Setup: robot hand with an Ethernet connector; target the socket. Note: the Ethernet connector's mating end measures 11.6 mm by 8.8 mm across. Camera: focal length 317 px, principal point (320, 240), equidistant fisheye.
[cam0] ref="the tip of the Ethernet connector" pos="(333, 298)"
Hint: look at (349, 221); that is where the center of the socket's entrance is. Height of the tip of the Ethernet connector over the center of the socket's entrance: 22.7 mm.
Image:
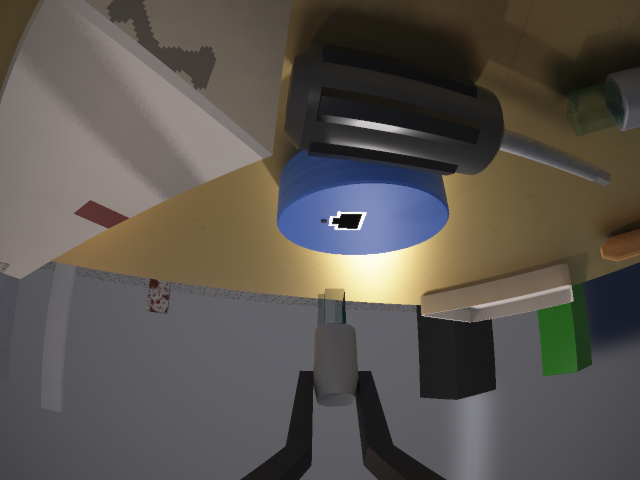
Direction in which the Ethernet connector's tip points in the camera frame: [0.01, -0.69, 0.72]
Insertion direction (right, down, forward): [0.00, -0.93, 0.37]
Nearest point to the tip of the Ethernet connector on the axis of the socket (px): (351, 288)
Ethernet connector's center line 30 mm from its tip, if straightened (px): (334, 384)
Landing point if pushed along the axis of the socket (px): (333, 237)
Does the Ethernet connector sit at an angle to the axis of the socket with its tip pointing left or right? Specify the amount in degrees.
Left, 1 degree
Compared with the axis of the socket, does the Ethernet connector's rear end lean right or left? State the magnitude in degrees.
Right, 1 degree
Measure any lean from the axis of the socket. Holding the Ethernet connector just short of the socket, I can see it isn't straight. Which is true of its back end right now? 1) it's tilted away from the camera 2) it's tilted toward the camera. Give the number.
2
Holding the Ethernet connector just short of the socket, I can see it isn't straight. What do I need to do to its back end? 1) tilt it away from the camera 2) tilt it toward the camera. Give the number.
1
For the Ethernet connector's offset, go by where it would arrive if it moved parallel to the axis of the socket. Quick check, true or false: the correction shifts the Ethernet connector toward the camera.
True
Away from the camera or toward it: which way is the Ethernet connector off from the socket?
away
